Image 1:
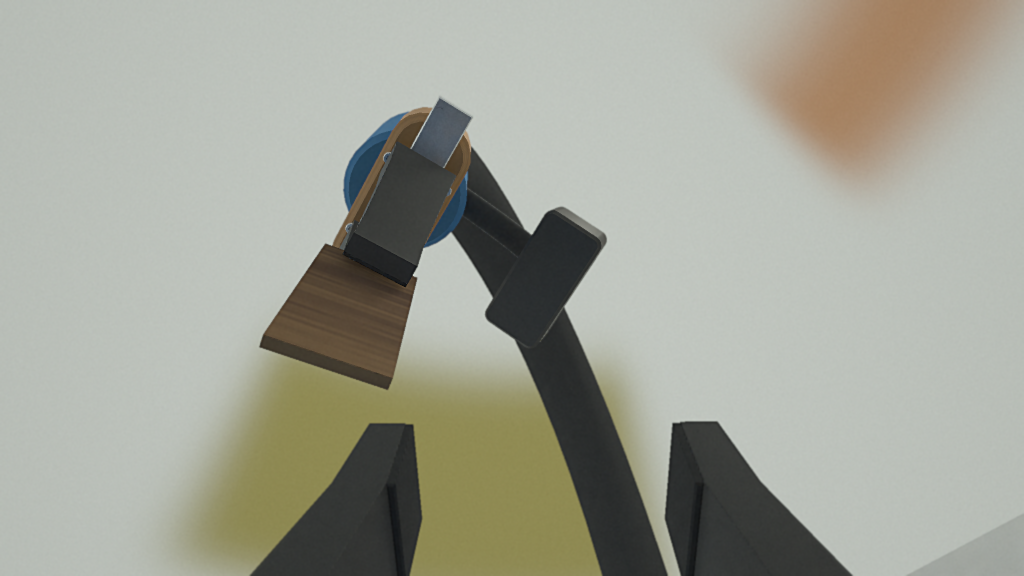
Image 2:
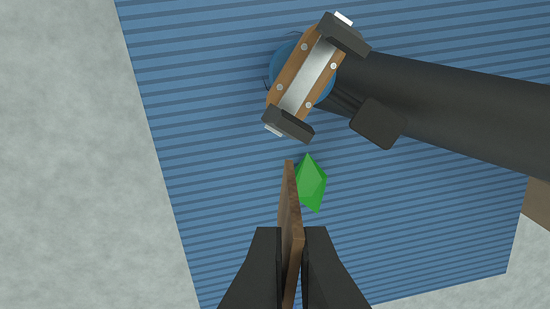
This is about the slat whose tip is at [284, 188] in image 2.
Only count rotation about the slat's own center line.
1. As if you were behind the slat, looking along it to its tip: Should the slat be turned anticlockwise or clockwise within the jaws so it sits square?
anticlockwise
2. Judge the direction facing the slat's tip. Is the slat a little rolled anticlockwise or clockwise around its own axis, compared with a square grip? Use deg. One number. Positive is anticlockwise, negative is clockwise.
8.1
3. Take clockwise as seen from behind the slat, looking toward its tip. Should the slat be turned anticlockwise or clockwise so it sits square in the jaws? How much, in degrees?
8.1 degrees anticlockwise
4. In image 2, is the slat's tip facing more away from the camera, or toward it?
away
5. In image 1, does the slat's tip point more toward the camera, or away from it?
toward
